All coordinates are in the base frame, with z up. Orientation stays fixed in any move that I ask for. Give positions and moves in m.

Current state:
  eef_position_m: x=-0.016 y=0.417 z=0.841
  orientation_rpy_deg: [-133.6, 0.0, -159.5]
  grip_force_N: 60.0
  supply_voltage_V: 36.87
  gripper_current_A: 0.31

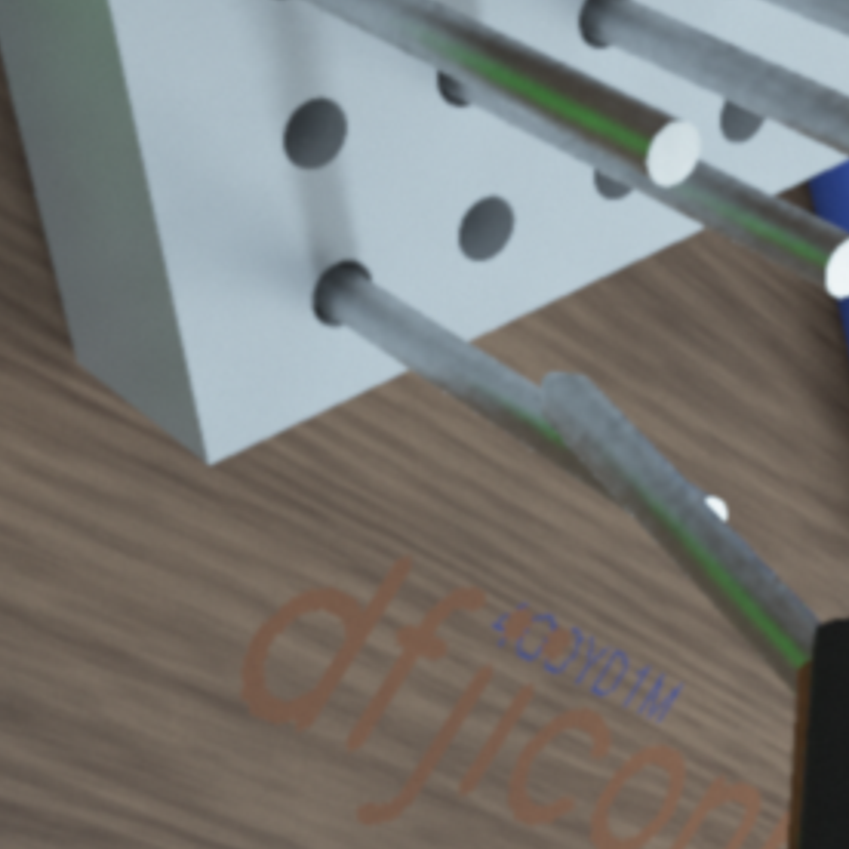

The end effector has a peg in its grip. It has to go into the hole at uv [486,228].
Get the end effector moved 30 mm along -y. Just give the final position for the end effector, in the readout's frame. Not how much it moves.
x=-0.016 y=0.387 z=0.841
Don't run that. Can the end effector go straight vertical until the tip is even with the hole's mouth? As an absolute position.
x=-0.016 y=0.417 z=0.806
